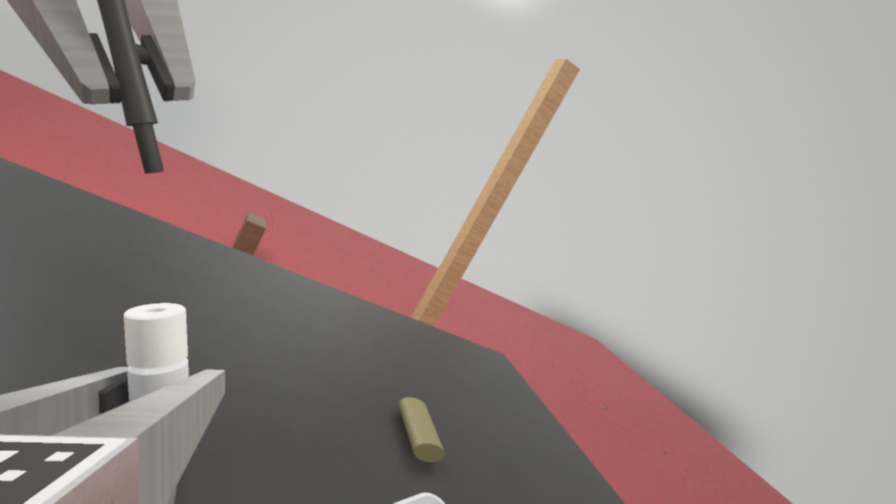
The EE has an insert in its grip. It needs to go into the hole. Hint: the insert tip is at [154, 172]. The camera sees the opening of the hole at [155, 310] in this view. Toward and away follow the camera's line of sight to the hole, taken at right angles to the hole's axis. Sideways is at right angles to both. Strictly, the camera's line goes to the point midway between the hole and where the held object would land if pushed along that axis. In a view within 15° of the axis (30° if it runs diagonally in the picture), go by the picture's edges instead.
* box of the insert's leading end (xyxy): [144, 171, 164, 174]
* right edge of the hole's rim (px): [165, 309]
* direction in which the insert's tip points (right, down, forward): [0.14, 0.97, 0.20]
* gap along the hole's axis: 29 mm
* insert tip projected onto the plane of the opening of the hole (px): [161, 309]
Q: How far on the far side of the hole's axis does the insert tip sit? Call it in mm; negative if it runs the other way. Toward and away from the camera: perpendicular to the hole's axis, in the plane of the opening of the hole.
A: 0
